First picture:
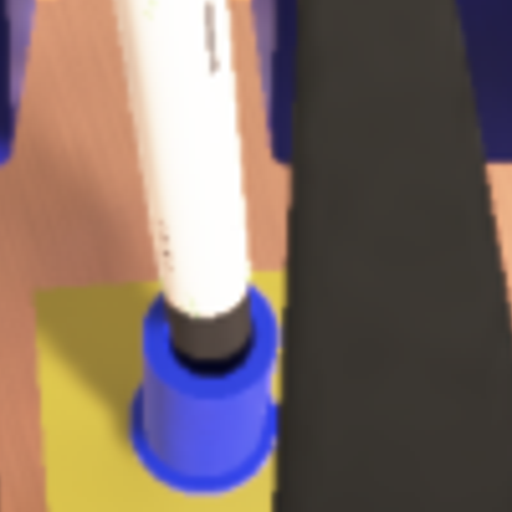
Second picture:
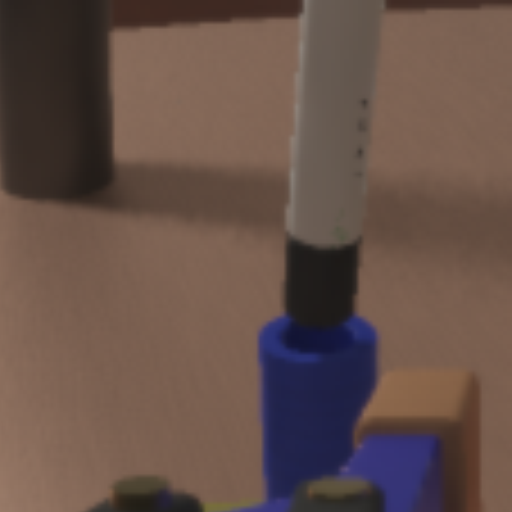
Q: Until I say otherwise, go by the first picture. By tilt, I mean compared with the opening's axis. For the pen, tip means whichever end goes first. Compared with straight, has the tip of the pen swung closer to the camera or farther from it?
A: closer
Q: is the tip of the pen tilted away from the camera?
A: no
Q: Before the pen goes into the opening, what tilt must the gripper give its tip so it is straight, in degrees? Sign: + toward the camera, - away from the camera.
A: -6.0°
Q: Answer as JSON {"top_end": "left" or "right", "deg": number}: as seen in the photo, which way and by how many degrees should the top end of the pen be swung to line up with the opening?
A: {"top_end": "right", "deg": 4.9}
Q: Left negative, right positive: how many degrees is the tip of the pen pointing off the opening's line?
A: 4.9°
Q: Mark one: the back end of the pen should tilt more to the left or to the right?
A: right
